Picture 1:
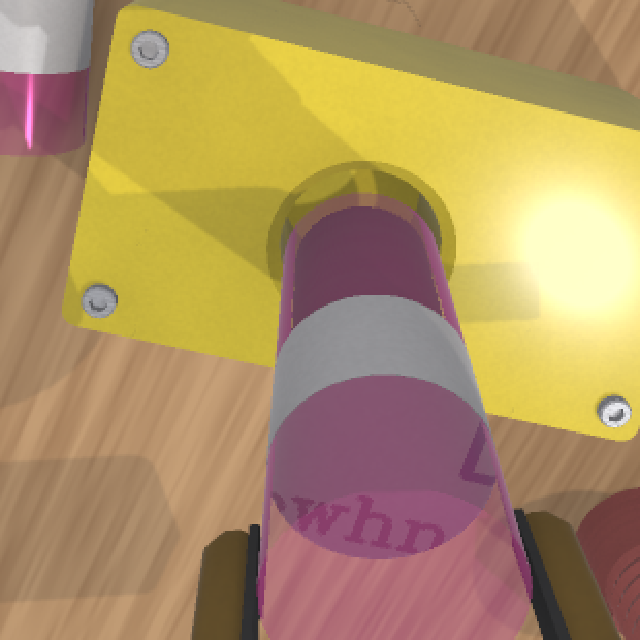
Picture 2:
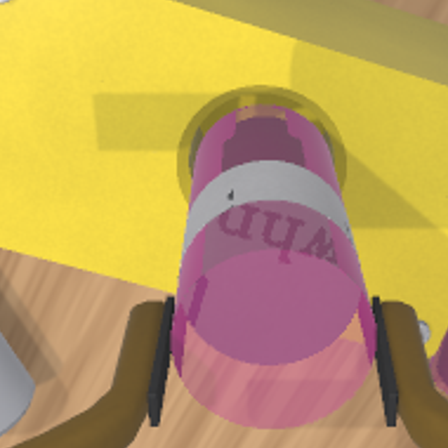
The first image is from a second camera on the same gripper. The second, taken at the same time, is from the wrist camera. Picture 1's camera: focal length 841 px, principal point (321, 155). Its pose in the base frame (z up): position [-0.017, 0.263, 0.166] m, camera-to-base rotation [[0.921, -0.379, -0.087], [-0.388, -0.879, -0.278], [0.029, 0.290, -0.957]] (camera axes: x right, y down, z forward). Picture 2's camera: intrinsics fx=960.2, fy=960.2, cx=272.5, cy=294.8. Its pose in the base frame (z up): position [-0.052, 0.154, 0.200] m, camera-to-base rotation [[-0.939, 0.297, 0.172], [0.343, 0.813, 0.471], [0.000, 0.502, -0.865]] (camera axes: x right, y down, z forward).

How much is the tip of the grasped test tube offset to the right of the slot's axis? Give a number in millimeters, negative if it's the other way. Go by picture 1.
-0.4

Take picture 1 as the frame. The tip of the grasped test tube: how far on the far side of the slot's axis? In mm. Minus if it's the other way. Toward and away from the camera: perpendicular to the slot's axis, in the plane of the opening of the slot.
0.5

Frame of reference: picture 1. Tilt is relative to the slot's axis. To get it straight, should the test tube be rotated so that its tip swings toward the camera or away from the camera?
Away from the camera

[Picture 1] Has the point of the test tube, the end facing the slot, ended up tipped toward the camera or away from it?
Toward the camera

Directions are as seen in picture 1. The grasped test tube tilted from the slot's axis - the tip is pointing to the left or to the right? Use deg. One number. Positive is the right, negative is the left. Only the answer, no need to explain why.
2.1
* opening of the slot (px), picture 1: (361, 251)
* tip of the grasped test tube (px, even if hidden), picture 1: (360, 260)
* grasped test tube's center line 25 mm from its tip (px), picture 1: (370, 357)
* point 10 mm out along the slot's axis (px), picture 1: (367, 279)
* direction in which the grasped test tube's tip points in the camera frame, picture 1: [0.00, -0.36, 0.93]
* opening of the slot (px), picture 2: (261, 168)
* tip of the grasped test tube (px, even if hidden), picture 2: (263, 170)
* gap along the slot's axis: 2.2 mm
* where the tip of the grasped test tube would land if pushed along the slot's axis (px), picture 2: (263, 165)
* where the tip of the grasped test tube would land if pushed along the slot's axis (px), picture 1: (359, 254)

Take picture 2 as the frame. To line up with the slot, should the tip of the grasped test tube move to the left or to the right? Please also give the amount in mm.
0.3 mm left
